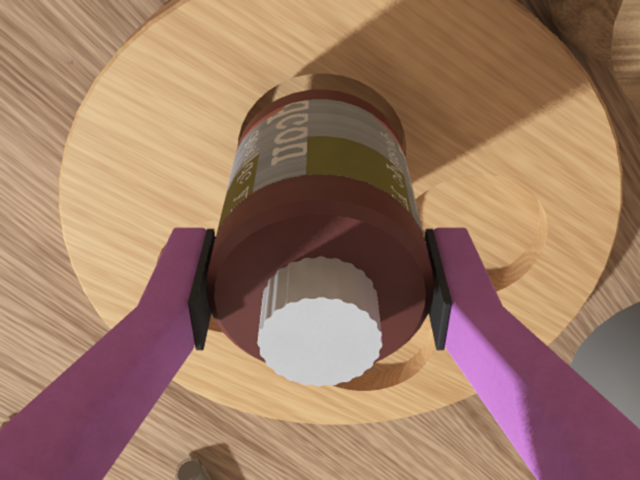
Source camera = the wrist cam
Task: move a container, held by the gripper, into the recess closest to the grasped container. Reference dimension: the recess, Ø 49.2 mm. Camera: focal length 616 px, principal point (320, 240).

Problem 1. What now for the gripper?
It's lined up and straight, so push it straight in.
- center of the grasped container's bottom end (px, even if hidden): (320, 166)
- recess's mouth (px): (321, 155)
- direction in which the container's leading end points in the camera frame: [0.00, -0.58, 0.81]
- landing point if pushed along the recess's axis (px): (320, 154)
